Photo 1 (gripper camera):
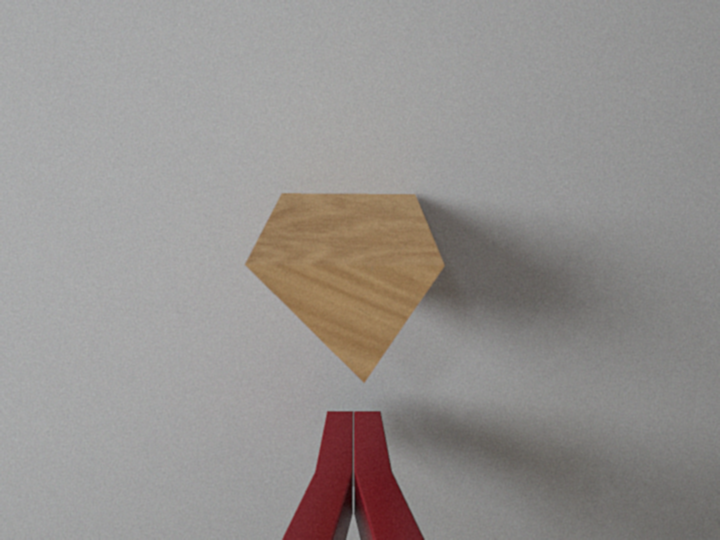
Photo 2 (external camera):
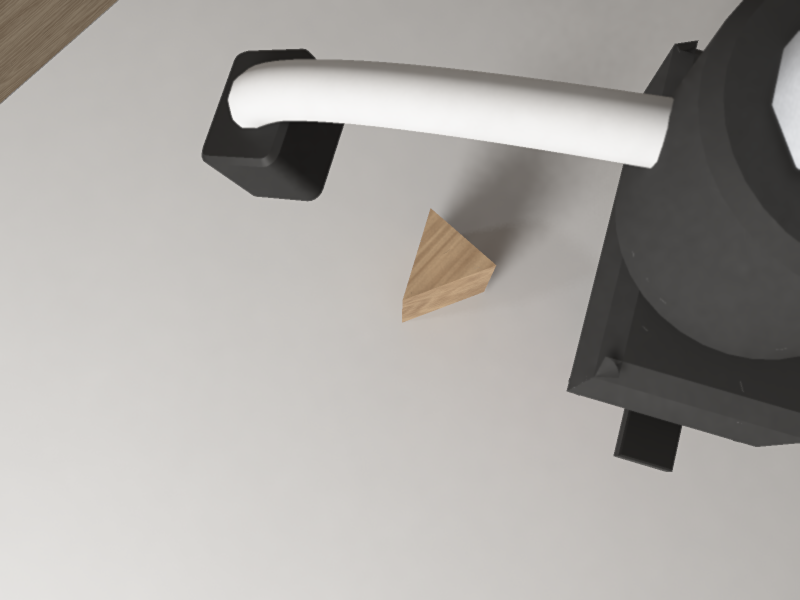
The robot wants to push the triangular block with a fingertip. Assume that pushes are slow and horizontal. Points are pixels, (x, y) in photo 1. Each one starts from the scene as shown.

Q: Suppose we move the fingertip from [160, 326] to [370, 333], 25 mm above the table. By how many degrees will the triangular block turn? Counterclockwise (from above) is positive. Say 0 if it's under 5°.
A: 40

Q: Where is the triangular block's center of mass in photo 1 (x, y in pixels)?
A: [352, 259]

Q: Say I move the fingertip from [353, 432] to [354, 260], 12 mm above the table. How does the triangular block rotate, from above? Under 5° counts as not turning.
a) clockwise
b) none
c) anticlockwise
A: c
